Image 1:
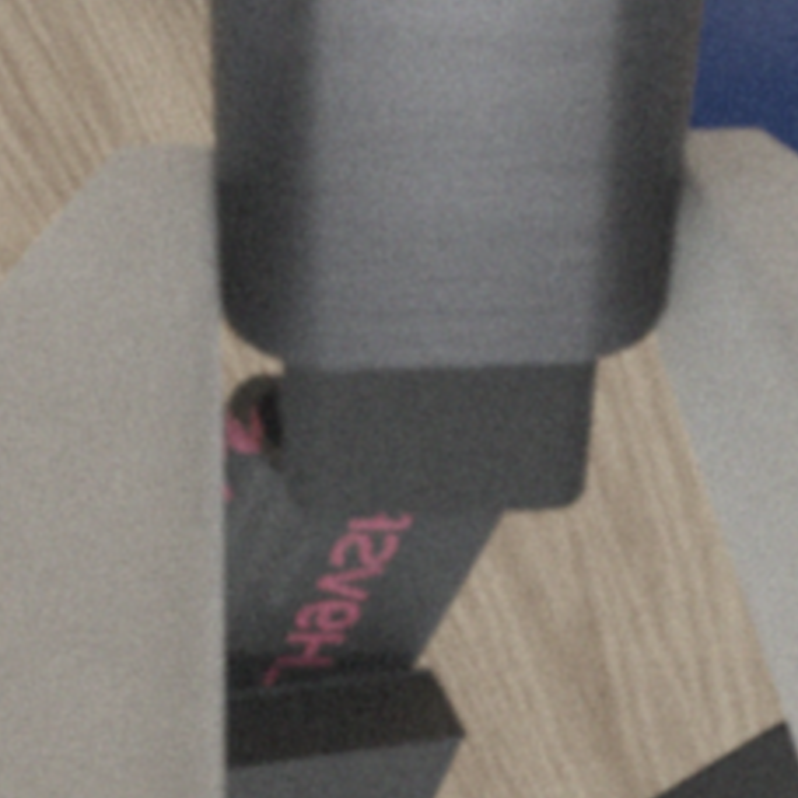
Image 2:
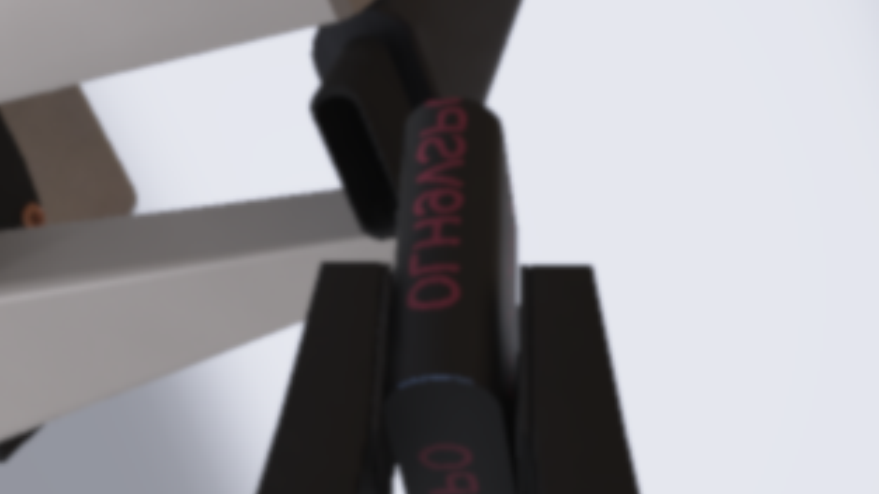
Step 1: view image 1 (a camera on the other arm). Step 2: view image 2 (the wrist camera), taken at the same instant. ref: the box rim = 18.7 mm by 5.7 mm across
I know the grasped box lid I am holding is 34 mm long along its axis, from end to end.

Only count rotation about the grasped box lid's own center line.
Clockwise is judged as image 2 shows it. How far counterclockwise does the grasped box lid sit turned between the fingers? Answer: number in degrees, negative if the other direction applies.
7

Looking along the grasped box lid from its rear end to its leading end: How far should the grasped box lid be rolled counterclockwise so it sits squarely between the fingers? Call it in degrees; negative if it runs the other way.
-7

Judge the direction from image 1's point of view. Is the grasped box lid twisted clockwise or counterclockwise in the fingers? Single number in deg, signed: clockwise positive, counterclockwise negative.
7

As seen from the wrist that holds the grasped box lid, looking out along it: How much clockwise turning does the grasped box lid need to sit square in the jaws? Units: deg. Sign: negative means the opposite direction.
7
